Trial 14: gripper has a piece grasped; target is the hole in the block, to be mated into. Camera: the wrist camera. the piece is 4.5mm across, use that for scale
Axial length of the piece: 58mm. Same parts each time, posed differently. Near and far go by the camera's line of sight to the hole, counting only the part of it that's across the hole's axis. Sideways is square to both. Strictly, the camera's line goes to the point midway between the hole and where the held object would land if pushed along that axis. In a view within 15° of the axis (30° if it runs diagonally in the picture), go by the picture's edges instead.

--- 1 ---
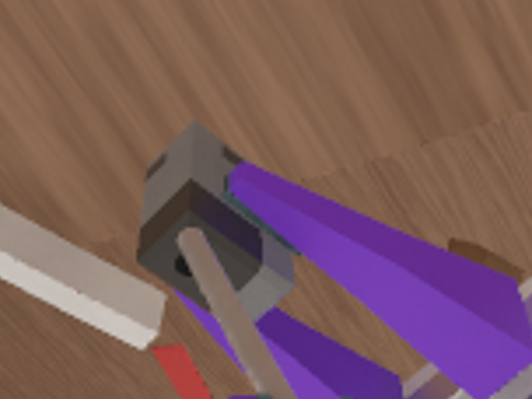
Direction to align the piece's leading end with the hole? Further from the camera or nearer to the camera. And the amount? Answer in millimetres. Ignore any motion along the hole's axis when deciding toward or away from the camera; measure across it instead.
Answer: Further, 6 mm
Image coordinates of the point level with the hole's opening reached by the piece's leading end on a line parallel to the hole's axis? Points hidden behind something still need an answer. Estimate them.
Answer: (189, 234)

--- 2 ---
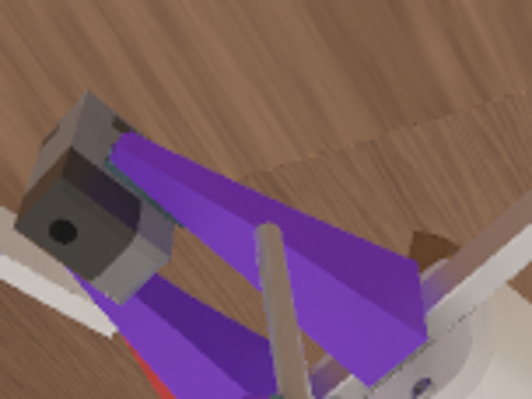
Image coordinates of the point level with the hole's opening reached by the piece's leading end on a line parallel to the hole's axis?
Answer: (267, 231)

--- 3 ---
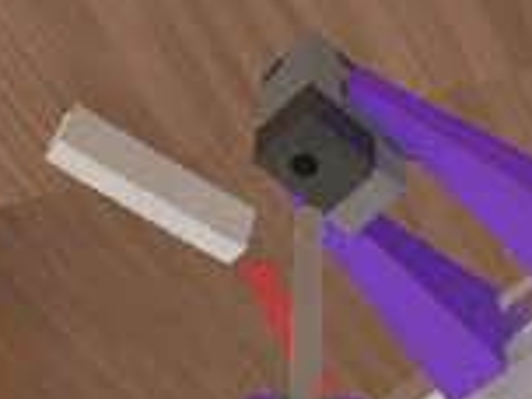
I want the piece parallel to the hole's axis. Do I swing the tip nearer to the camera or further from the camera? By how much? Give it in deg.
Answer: Further, 2°
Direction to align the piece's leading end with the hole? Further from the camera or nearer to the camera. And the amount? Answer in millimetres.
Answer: Nearer, 2 mm
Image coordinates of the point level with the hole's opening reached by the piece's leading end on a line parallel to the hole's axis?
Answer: (310, 177)

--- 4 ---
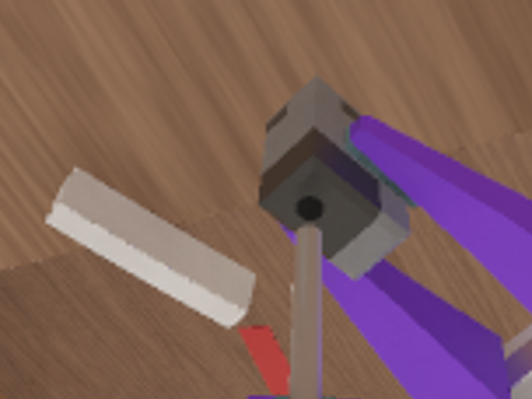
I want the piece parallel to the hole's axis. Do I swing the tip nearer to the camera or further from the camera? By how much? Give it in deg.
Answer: 0°
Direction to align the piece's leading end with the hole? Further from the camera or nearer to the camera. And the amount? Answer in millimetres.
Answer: 0 mm
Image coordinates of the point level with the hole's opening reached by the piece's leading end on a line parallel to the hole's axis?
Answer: (309, 208)

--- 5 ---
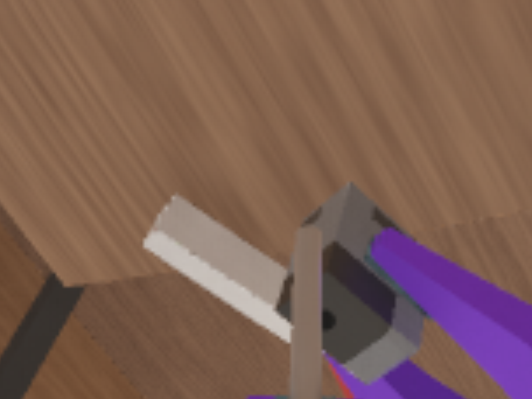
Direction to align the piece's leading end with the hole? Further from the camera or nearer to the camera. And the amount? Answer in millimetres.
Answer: Further, 21 mm
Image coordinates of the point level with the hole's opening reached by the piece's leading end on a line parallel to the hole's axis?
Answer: (314, 217)

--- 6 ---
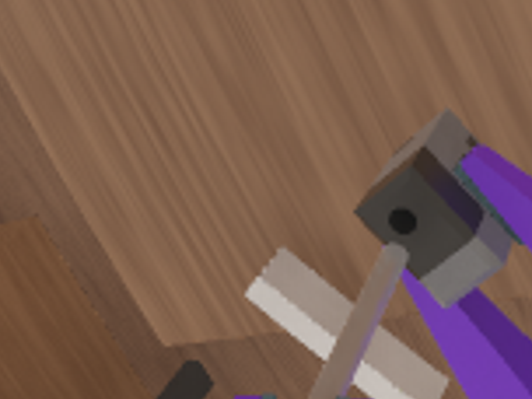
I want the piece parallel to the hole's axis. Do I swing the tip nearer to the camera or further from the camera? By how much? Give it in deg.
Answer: Further, 4°
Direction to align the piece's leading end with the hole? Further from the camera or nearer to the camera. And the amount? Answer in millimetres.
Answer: Nearer, 3 mm
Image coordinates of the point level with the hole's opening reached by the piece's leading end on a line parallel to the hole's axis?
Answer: (401, 241)

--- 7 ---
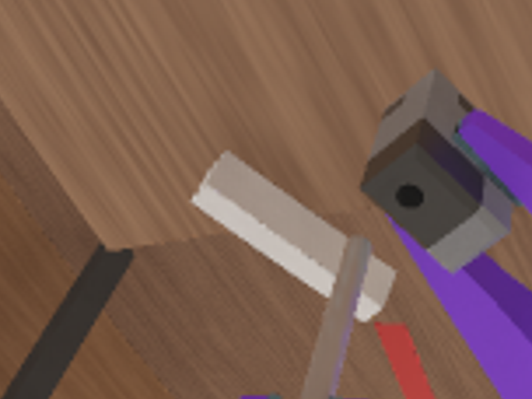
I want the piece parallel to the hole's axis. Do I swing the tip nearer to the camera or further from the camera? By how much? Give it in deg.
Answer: Nearer, 2°
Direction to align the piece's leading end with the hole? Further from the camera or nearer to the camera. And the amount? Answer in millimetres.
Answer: Nearer, 5 mm
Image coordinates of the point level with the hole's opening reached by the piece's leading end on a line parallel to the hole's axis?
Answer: (368, 212)

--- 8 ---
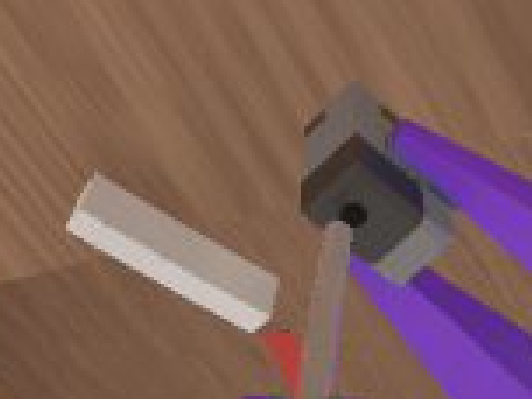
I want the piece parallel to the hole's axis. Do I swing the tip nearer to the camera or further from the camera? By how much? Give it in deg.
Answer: Further, 2°
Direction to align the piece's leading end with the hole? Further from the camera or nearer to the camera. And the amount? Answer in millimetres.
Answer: 0 mm
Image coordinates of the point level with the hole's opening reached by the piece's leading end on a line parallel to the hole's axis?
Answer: (338, 213)
